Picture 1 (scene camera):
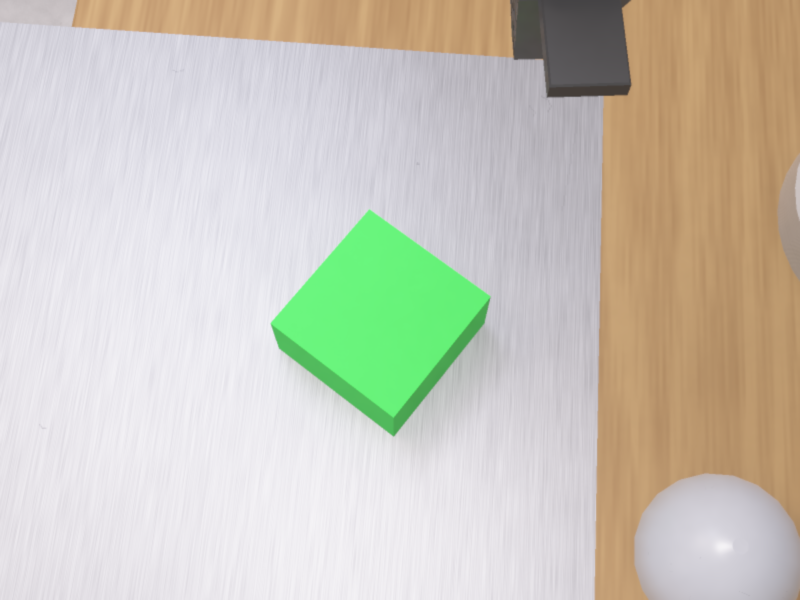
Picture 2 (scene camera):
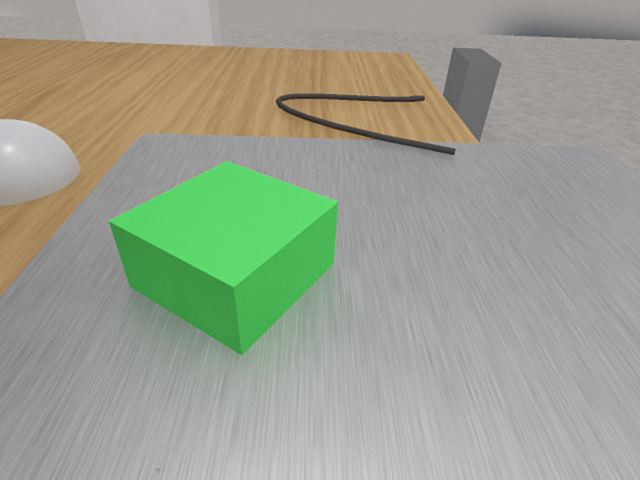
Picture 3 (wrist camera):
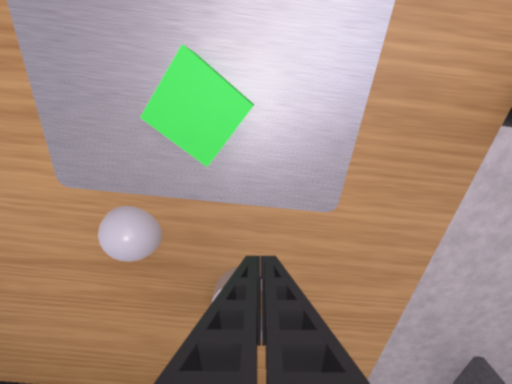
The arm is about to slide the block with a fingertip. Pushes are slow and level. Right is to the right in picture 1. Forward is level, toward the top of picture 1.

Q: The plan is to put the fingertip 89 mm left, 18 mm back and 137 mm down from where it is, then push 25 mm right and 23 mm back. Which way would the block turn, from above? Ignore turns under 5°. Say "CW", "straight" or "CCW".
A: straight
